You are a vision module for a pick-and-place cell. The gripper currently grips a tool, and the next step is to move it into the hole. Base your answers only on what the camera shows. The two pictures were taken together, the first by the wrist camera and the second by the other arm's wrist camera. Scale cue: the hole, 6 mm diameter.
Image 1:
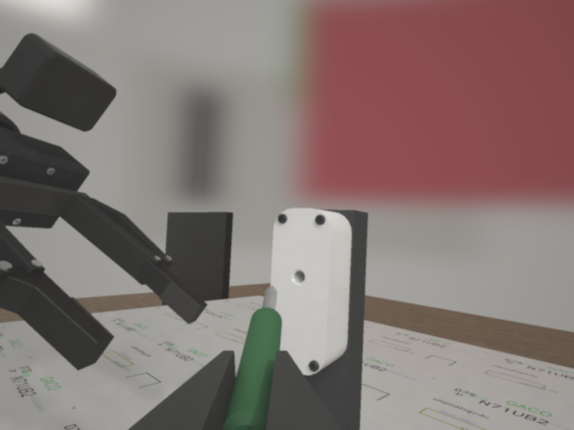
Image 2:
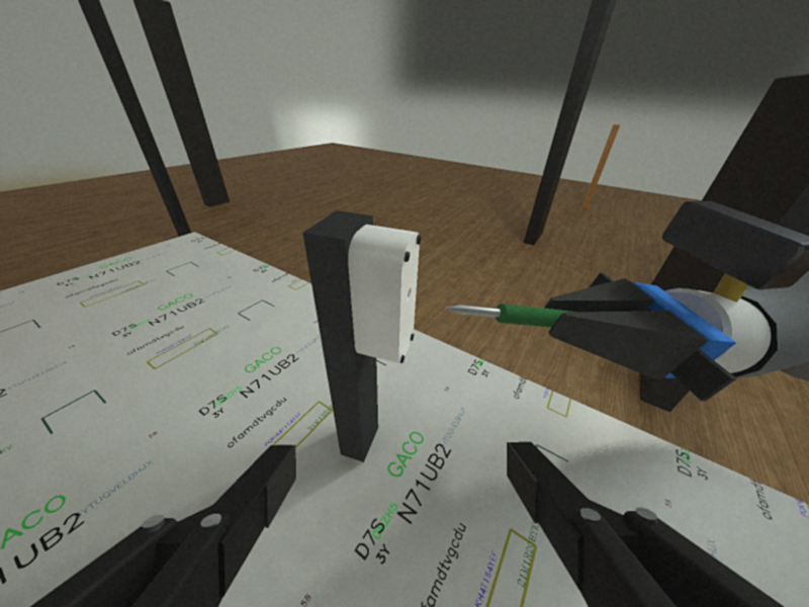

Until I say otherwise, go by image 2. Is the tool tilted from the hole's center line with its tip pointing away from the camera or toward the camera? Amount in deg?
31 degrees toward
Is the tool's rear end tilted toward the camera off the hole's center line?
No
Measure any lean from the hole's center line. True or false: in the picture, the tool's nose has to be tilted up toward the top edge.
True
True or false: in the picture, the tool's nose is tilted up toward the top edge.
False
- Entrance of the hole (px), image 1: [298, 277]
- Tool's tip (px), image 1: [272, 286]
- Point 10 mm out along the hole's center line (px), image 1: [288, 278]
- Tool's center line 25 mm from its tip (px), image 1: [268, 310]
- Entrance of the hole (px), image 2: [409, 294]
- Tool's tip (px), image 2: [445, 307]
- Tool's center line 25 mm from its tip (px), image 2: [485, 311]
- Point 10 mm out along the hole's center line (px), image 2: [426, 298]
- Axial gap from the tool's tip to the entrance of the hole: 21 mm
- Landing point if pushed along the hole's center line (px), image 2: [408, 299]
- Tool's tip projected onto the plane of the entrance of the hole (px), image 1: [295, 282]
